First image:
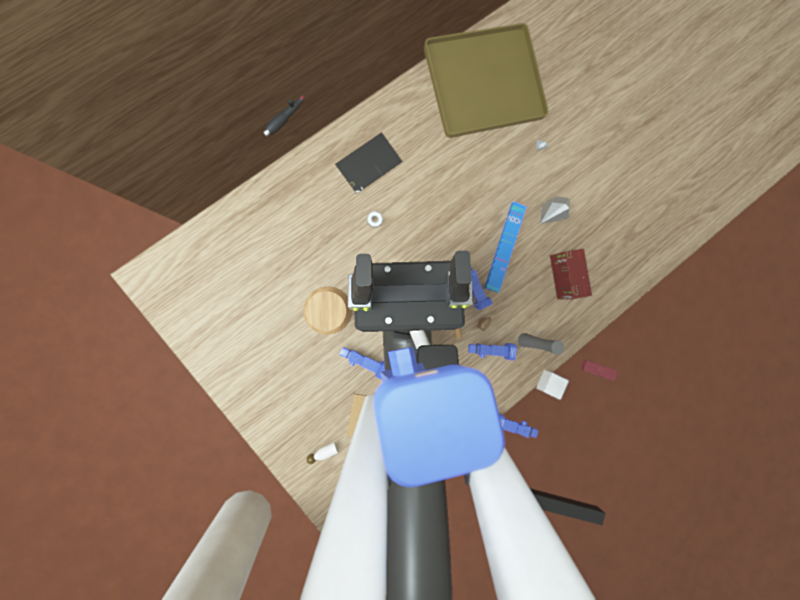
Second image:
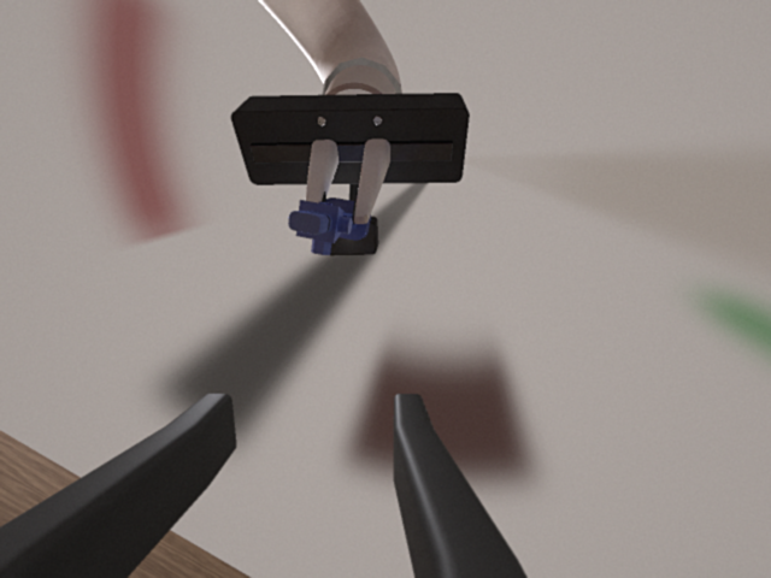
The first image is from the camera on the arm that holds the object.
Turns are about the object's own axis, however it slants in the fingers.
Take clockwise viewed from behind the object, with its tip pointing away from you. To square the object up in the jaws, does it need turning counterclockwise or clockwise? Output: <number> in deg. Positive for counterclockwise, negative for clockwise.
-11
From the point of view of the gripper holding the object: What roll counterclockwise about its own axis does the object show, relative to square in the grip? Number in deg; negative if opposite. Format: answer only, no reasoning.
+11
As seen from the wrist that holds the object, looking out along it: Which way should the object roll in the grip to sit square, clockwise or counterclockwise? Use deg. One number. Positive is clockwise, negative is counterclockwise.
+11
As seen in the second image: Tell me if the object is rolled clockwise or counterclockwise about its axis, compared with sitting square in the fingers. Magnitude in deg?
Clockwise, 11 degrees
